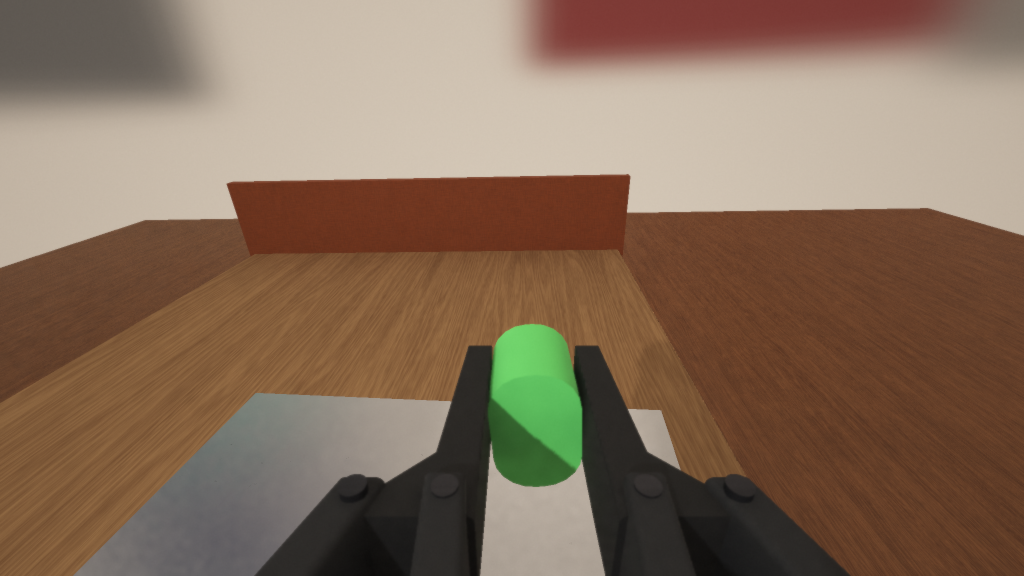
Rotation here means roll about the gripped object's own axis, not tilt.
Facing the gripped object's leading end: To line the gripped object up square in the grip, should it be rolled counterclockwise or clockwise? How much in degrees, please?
counterclockwise, 4°
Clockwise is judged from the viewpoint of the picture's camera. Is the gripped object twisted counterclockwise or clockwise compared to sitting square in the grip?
counterclockwise
